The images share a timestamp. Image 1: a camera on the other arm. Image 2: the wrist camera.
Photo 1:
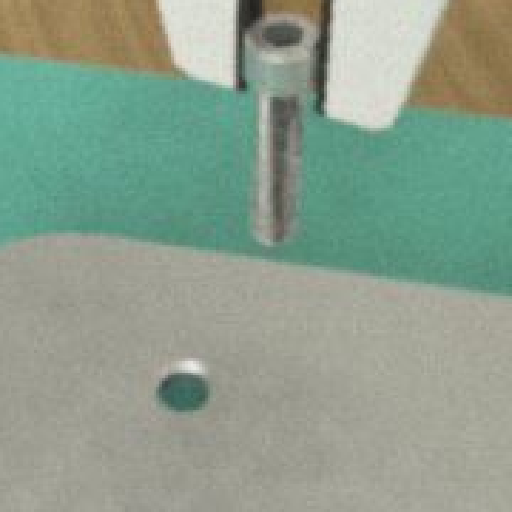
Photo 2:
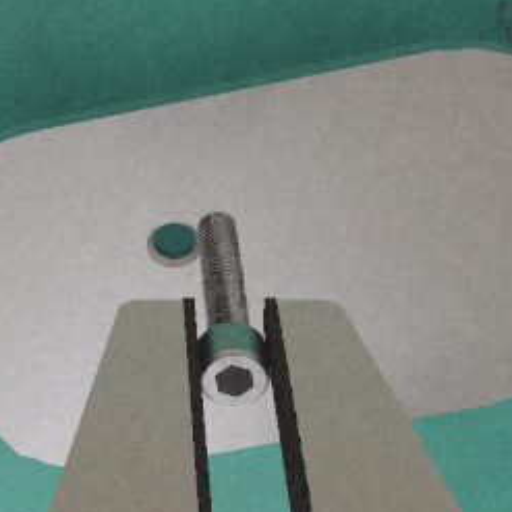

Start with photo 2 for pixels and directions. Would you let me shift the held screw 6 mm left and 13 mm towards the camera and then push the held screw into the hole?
No. That move goes the wrong way. Shift the held screw 6 mm left and 13 mm away from the camera. Then guide it straight in.
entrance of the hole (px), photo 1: x=184, y=386
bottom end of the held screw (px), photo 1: x=272, y=230
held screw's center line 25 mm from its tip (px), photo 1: x=282, y=55
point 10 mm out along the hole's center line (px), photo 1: x=184, y=328
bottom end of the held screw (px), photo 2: x=216, y=226
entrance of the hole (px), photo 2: x=174, y=244
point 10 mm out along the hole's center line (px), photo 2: x=177, y=290
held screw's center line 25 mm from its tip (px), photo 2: x=232, y=363
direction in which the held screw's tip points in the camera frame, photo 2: [0.00, -0.42, 0.91]
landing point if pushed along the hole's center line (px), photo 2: x=209, y=161
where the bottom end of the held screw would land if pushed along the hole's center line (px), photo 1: x=268, y=320
